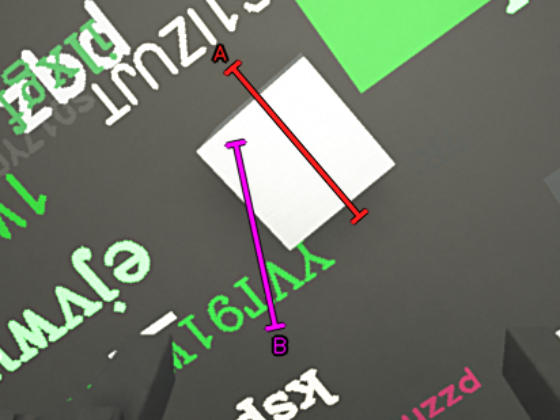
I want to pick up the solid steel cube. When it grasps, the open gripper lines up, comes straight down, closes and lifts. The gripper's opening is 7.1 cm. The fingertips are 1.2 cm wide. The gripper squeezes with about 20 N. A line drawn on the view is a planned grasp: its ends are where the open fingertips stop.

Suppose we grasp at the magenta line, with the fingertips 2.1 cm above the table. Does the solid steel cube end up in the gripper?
No.
